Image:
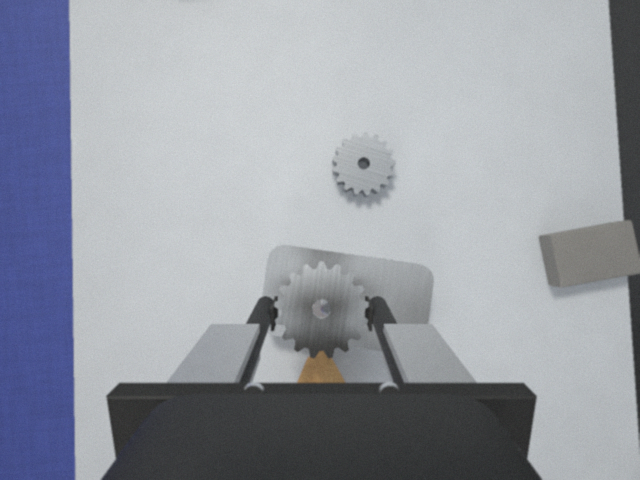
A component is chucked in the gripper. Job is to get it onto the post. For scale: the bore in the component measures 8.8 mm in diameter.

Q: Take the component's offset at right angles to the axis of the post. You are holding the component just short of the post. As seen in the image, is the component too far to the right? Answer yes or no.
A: No

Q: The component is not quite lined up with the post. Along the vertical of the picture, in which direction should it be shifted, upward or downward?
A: Downward

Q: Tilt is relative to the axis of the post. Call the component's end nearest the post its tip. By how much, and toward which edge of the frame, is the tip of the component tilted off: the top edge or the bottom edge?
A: 11° toward the bottom edge
